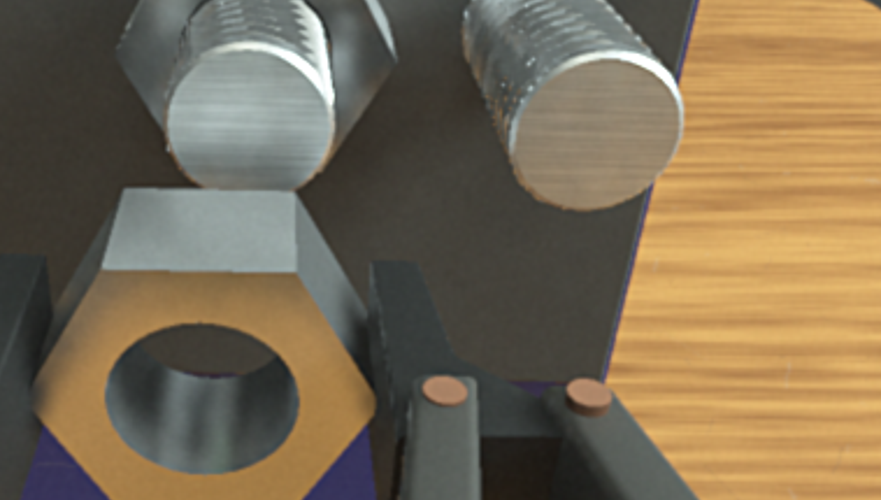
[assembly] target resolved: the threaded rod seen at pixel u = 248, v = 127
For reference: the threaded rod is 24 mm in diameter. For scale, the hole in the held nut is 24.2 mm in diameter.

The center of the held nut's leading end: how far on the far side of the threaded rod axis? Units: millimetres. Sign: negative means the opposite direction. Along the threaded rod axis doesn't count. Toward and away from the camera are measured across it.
25.1
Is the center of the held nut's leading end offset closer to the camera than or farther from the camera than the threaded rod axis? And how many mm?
Farther, 25.1 mm
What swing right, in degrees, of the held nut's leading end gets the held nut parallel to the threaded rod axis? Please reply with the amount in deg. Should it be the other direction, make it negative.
0.8
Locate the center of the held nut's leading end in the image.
[211, 310]
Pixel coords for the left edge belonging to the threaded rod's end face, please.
[168, 117]
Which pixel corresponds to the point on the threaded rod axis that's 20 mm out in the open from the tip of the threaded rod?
[241, 196]
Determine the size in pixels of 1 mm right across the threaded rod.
7.5
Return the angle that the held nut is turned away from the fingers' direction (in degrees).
0.0°
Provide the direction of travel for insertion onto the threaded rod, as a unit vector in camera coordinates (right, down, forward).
[0.02, -0.54, 0.84]
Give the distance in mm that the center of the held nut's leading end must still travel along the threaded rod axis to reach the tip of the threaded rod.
7.4 mm
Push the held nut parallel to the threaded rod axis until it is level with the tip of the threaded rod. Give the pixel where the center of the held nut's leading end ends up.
[215, 282]
